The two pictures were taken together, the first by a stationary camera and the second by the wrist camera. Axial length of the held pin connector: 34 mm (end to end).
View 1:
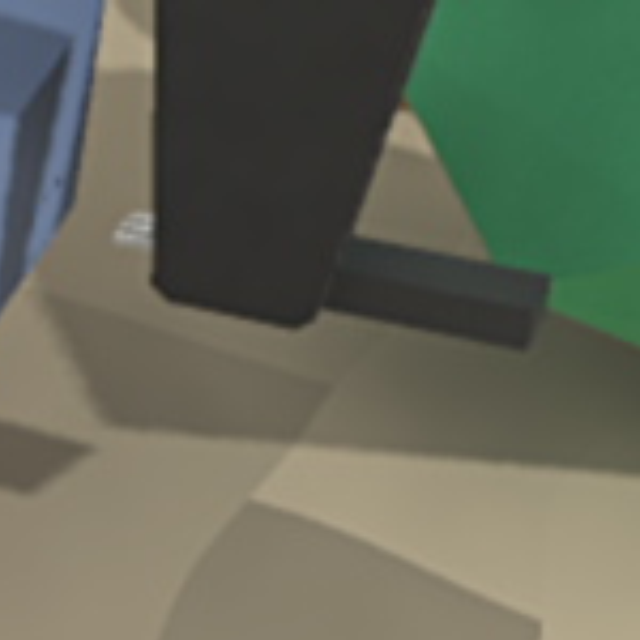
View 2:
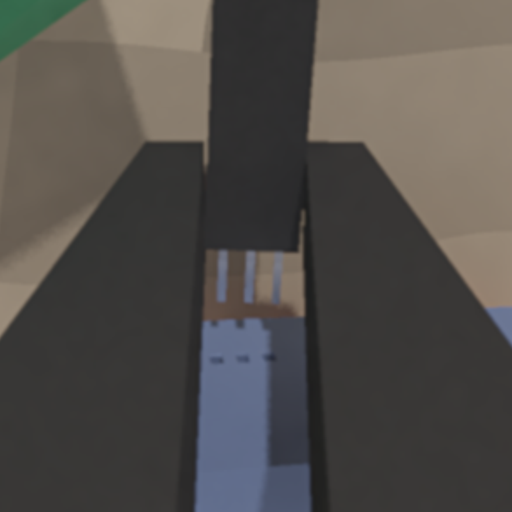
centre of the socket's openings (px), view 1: (46, 199)
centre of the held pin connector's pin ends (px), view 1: (121, 227)
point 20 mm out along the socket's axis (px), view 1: (282, 269)
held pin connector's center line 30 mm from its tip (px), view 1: (489, 303)
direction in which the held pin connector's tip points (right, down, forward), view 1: [-0.95, -0.23, 0.22]
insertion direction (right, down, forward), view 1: [-0.91, -0.32, 0.26]
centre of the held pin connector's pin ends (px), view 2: (248, 299)
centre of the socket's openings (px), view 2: (242, 357)
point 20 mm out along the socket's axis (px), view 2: (270, 182)
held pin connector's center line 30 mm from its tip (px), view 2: (263, 21)
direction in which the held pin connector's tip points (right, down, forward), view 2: [-0.05, 0.83, 0.55]
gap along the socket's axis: 6 mm
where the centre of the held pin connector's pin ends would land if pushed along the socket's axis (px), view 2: (240, 353)
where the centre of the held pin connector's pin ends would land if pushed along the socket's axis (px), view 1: (46, 205)
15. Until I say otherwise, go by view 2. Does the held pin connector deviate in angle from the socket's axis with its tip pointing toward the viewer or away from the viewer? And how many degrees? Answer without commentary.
away, 4°
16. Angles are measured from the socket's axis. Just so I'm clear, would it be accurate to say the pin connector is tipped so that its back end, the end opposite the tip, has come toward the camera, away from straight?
Yes
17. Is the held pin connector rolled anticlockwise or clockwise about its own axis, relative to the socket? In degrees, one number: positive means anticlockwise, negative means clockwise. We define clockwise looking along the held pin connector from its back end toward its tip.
-14
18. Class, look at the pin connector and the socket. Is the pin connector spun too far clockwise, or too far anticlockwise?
clockwise
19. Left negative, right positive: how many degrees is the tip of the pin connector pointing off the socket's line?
4°
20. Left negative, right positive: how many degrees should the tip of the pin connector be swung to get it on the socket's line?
-4°
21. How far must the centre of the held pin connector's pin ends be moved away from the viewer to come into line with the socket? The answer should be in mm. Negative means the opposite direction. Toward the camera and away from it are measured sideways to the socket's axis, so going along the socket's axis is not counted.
-1
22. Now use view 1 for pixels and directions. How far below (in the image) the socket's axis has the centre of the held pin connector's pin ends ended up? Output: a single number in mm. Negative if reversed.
0
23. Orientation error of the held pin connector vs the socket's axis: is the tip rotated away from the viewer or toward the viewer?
toward
